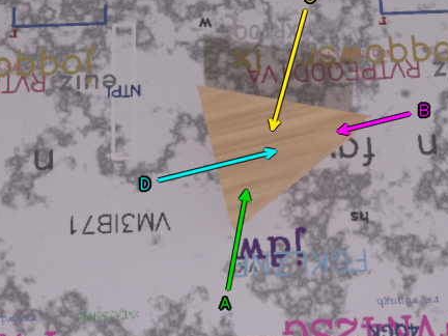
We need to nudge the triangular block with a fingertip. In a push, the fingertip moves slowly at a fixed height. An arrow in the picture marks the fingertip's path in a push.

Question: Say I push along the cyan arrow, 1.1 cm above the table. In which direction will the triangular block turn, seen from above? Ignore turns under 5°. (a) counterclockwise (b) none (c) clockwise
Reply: b
